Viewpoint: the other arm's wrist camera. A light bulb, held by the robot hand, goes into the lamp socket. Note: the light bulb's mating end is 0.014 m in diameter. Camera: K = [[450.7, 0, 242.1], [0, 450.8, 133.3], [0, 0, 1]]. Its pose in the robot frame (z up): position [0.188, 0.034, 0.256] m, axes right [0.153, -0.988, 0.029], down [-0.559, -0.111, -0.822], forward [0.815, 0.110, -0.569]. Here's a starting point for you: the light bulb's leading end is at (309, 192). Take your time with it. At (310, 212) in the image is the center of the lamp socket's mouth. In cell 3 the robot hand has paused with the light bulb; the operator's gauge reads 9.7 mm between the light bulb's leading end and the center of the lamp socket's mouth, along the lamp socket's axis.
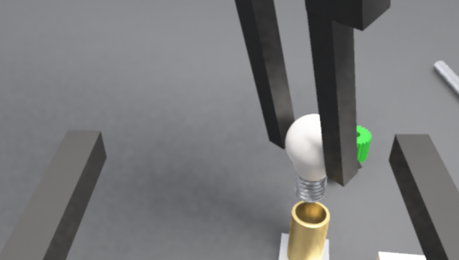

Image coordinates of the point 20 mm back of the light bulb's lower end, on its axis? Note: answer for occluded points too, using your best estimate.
(312, 159)
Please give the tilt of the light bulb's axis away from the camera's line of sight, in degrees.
45
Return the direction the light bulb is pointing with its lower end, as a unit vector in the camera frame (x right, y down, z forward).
[0.03, 0.79, 0.61]
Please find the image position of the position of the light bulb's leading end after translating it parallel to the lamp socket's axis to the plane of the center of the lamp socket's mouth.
(307, 208)
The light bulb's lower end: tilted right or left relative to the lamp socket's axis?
right
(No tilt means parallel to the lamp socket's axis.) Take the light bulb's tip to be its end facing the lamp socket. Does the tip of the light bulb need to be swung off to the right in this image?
No.
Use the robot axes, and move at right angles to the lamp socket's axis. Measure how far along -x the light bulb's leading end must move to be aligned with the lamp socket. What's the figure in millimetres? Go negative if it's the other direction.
3
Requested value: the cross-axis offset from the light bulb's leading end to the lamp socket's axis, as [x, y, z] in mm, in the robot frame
[-2.8, -1.6, 0.0]
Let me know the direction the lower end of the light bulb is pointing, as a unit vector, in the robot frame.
[0.06, -0.05, -1.00]
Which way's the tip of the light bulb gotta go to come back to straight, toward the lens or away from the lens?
Toward
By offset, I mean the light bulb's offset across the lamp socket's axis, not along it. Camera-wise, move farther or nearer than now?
Nearer
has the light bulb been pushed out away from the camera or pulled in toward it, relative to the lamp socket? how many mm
pushed out away from the camera, 3 mm
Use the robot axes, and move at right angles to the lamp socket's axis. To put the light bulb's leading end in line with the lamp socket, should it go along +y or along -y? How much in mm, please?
2 mm -y
